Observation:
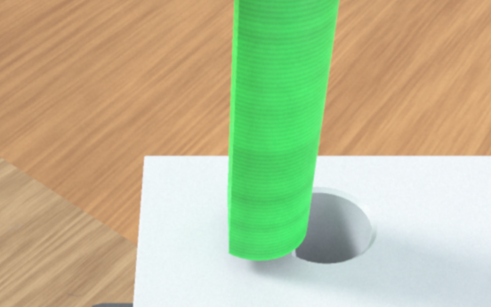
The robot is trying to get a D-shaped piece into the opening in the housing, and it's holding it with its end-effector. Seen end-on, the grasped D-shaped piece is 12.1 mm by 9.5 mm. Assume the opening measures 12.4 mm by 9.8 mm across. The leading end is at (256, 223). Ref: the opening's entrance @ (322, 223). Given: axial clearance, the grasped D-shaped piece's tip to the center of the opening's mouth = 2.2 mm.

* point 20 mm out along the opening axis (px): (342, 90)
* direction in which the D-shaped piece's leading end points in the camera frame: [-0.01, 0.67, 0.74]
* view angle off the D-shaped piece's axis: 45.0 degrees
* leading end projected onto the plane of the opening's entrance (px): (255, 235)
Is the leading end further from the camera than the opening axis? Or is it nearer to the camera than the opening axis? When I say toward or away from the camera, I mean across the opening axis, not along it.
nearer
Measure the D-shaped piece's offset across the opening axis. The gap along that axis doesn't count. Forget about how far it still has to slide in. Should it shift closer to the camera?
No
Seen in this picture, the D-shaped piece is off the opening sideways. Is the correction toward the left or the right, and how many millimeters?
Toward the right, 7.9 mm
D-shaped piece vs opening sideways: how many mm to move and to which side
7.9 mm, right
